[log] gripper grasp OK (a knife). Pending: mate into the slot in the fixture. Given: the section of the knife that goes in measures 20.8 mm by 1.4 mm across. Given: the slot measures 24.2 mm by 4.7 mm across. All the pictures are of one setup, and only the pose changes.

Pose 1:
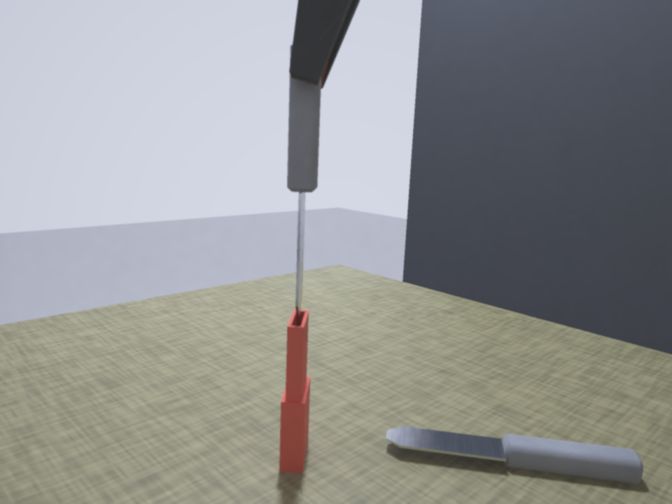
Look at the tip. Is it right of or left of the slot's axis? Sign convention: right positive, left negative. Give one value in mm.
0.0

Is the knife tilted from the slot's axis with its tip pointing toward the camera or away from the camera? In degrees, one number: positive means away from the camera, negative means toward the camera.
0.0

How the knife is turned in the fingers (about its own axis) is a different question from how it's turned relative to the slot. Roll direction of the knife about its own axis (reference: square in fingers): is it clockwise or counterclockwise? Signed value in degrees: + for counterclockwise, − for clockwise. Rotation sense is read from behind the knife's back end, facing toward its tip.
0.0

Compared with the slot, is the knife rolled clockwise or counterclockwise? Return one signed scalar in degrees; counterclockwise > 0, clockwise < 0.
0.0
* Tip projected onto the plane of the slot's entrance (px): (298, 317)

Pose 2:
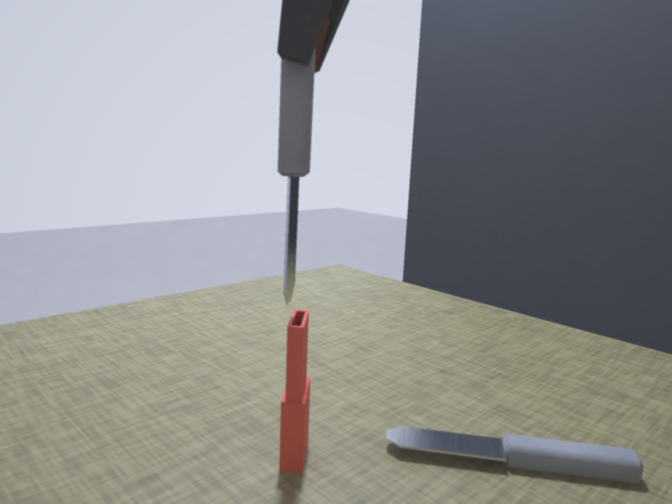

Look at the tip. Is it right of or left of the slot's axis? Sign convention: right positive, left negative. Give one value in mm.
-5.2

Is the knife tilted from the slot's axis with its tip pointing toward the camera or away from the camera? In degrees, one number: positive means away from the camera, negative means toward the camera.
0.9

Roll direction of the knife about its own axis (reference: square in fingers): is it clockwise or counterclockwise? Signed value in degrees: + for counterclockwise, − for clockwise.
0.0

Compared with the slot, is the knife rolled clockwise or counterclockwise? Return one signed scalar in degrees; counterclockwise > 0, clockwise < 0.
-5.8
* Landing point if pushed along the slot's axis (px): (288, 318)
